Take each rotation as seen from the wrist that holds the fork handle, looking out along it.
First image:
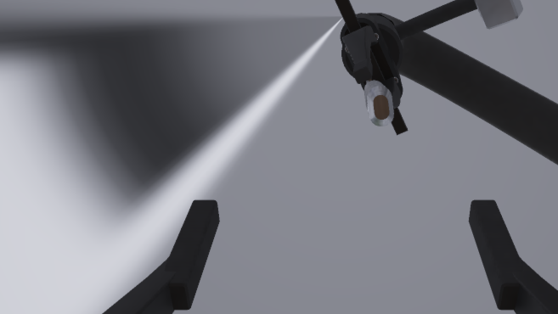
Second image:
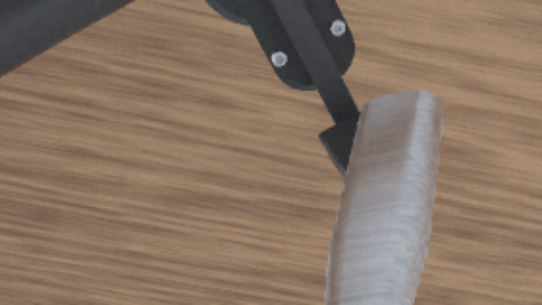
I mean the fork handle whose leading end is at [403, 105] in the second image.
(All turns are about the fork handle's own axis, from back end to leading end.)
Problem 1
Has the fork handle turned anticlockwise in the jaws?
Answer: yes
